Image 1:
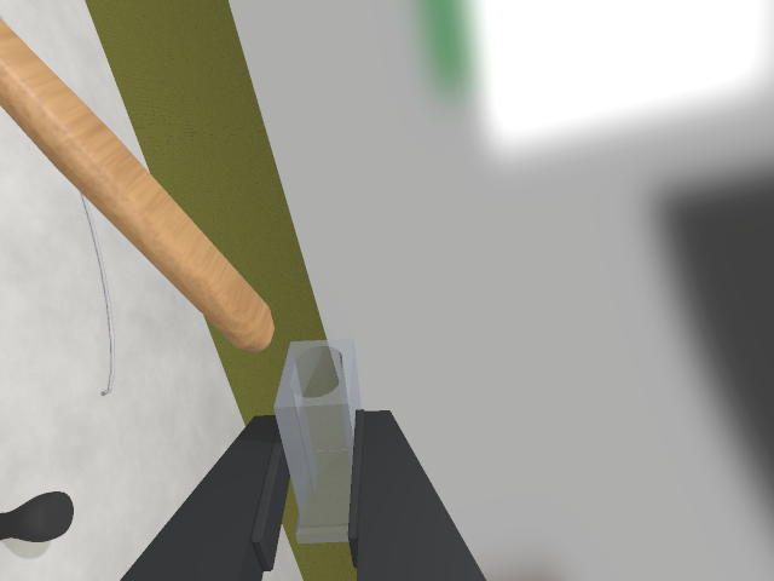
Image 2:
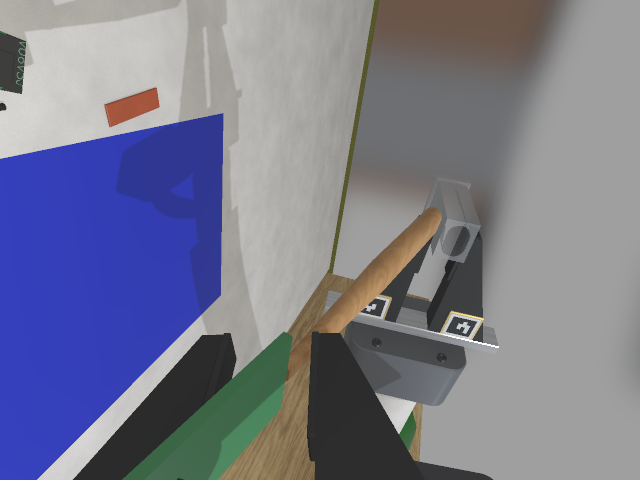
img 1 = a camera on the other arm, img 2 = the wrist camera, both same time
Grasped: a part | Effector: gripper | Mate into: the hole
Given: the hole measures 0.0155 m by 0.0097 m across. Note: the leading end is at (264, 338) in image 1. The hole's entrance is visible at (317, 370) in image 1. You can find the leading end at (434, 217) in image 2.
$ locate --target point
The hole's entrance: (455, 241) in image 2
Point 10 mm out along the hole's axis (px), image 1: (310, 329)
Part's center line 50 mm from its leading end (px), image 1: (72, 135)
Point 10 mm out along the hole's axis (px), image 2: (459, 255)
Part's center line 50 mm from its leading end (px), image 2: (373, 279)
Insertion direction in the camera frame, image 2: [0.15, -0.55, 0.82]
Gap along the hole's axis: 1.2 mm
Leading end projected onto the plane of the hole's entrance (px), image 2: (434, 216)
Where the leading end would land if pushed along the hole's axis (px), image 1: (265, 343)
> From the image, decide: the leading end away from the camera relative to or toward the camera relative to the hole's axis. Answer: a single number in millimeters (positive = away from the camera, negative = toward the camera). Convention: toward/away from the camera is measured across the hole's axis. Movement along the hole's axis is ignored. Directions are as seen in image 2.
-14.2
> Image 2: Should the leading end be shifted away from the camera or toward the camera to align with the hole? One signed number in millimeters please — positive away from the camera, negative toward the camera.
+14.2
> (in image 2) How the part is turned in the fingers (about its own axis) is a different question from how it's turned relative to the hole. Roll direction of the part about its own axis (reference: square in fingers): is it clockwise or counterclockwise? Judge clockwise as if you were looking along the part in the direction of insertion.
Clockwise
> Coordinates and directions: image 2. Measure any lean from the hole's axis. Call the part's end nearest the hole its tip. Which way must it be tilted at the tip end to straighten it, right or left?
left
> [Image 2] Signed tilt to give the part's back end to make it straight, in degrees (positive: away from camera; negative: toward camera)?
+10.5°
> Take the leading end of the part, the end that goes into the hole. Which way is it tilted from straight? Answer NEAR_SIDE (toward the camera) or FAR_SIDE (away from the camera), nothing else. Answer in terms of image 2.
FAR_SIDE
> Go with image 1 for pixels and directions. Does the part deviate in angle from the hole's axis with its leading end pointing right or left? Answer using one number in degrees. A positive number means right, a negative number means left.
+26.4
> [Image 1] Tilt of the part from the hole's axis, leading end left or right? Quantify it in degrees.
Right, 26.4°
